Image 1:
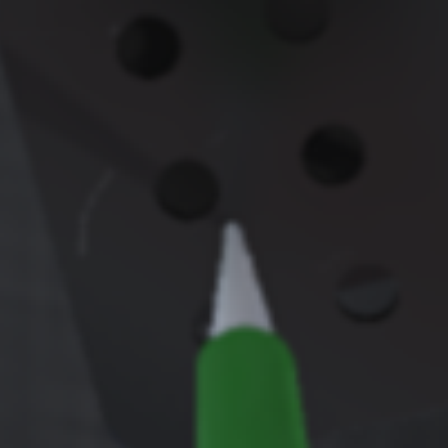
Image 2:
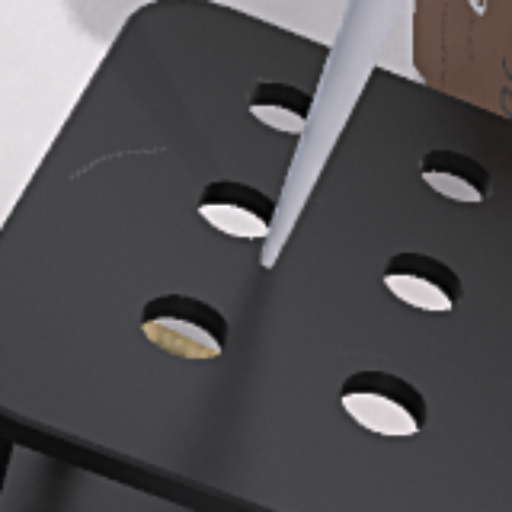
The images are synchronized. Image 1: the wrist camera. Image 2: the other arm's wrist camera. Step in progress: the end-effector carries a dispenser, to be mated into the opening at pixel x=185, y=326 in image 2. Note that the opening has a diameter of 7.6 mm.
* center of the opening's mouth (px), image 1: x=224, y=327
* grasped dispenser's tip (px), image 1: x=232, y=229
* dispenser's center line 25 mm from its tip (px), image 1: x=238, y=289
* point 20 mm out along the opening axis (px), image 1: x=221, y=390
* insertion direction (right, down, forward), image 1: [0.05, -0.27, 0.96]
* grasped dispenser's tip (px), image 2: x=266, y=261
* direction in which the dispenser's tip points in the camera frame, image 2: [-0.38, 0.68, 0.63]
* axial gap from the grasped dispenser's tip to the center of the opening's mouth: 0.2 mm
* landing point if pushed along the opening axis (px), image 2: x=265, y=263
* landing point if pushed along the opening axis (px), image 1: x=233, y=228

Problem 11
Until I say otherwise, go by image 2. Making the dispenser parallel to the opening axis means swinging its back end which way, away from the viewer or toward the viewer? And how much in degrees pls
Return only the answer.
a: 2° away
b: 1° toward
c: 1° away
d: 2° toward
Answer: d

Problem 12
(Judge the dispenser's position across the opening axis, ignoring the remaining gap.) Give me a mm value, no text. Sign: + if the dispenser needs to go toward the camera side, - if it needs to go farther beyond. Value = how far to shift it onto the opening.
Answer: 11.6

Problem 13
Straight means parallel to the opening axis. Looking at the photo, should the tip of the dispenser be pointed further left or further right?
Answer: It should be pointed further right.

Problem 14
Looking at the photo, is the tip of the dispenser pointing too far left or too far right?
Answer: It's pointing too far left.

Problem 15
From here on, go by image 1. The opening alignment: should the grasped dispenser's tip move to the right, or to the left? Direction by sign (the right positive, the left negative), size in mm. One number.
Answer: -0.5
